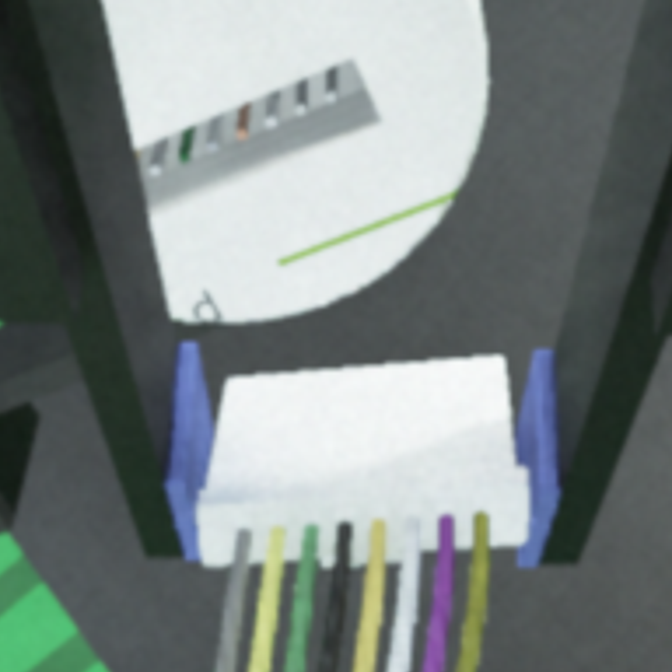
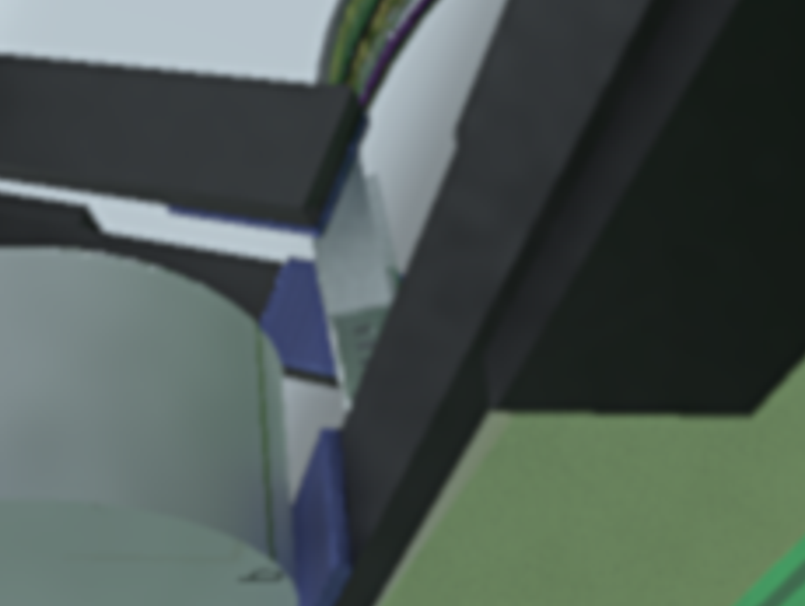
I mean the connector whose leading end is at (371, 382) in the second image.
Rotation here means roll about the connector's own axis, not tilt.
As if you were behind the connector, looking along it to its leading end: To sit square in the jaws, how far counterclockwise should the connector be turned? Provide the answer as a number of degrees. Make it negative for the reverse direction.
-7

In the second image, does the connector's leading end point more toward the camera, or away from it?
toward

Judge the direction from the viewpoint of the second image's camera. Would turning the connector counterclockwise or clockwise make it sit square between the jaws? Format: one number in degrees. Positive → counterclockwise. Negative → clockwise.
+7

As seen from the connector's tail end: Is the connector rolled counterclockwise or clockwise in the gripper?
counterclockwise
